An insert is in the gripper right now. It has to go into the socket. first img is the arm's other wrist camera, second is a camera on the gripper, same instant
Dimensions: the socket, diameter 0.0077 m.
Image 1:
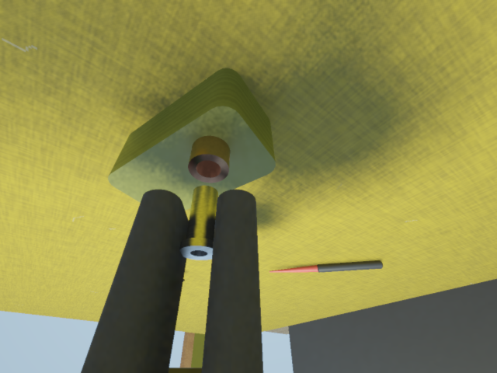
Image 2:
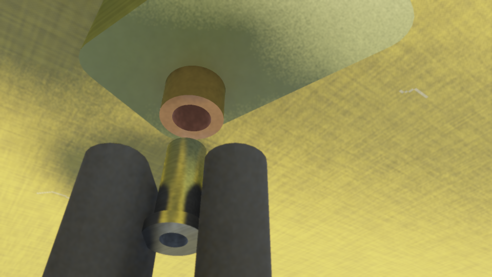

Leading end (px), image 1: (205, 192)
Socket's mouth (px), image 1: (208, 169)
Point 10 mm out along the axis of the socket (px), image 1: (205, 194)
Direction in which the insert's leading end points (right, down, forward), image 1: [0.00, -0.81, 0.59]
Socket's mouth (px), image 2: (191, 118)
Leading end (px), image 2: (187, 151)
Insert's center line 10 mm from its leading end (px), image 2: (180, 196)
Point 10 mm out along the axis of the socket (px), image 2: (186, 158)
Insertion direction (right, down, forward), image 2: [0.00, -0.76, 0.65]
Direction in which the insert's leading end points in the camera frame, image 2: [0.00, -0.71, 0.70]
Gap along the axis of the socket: 8.8 mm
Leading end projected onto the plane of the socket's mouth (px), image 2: (191, 116)
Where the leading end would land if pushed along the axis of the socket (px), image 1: (208, 170)
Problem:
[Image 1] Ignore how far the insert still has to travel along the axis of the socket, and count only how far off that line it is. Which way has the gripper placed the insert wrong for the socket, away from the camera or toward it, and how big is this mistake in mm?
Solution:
Away from the camera, 0.6 mm.
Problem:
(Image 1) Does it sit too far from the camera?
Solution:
Yes.
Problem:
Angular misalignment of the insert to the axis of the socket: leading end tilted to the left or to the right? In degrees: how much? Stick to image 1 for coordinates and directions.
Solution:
1° left
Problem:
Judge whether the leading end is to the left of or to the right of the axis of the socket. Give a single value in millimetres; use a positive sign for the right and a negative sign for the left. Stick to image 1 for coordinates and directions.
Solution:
+0.1
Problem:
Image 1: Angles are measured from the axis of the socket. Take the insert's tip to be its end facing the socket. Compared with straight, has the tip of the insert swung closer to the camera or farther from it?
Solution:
closer
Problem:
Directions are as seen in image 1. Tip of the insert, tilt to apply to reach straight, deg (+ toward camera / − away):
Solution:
-4°
